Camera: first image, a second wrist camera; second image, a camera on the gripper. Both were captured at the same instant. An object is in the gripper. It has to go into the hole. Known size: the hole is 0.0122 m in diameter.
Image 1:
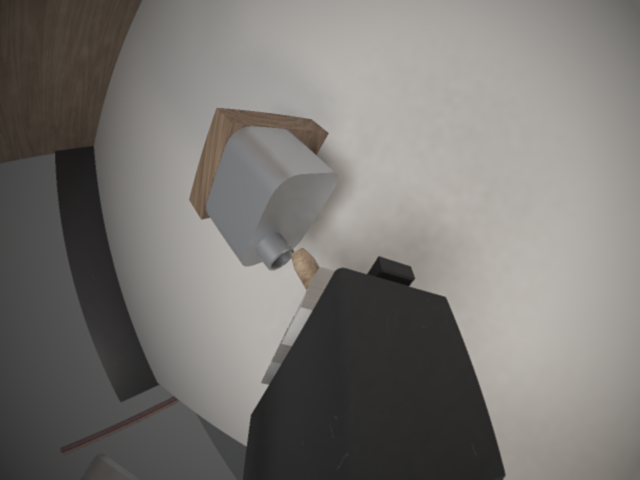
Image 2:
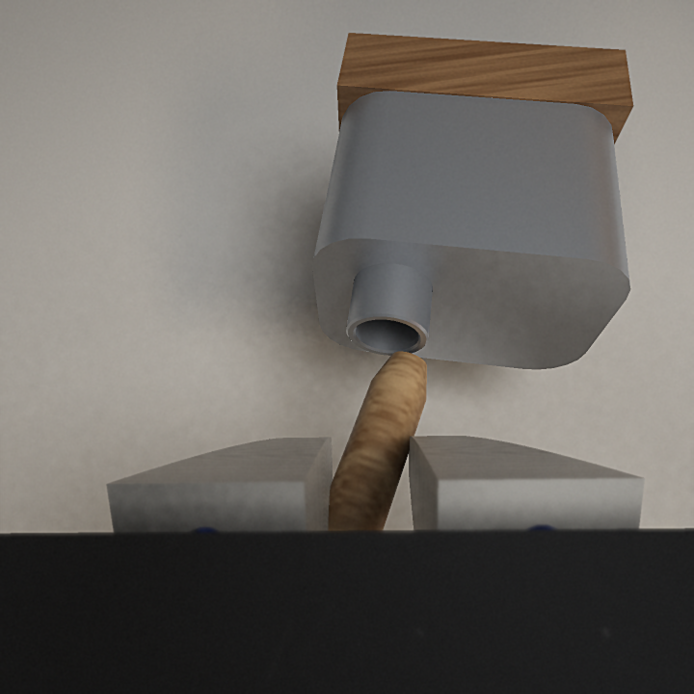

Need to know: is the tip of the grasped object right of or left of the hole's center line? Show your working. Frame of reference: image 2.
Tip at (409, 361), hole at (386, 337)
Gap along the axis ≈ 1.0 mm
Pushed straight in, it lands at (409, 357)
Its miss has a component of 24.7 px right
Scale that way ≈ 5.1 px/mm
Offset = 24.7 / 5.1 = 4.8 mm
Answer: right
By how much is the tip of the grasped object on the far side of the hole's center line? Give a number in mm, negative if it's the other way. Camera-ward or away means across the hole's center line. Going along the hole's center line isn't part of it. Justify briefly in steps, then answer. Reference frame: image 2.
Image 2: tip at (409, 361), hole at (386, 337)
Image 1: tip at (297, 251), hole at (281, 260)
Let g be the gap along the axis, d the offset away from image 2's camera, and s the offset to the right in image 2
s ≈ 4.8 mm
In image 2 it looks 4.4 mm out along the axis: 0.87 g + 0.49 d - 0.01 s = 4.4
In image 1 it looks 8.7 mm across the axis (right is positive): 0.73 d + 0.69 s = 8.7
Solving: g = 1.0 mm, d = 7.4 mm
Answer: +7.4
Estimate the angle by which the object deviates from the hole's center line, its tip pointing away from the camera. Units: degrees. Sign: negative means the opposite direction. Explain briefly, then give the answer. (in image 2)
If it were straight, the object would be seen about 63° from end-on
It's seen about 63° from end-on
Its rear end leans 63 - 63 = 0°
Answer: 0
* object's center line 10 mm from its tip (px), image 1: (307, 269)
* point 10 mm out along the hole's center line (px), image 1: (294, 275)
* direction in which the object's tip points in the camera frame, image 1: [-0.51, -0.84, 0.20]
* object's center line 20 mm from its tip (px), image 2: (376, 451)
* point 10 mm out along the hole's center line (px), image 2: (381, 384)
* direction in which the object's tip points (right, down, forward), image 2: [0.35, -0.83, 0.44]
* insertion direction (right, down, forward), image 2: [0.14, -0.88, 0.46]
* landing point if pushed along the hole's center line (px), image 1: (296, 250)
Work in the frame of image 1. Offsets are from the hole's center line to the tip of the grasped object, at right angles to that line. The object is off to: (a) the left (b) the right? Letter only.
b
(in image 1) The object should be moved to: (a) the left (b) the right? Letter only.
a
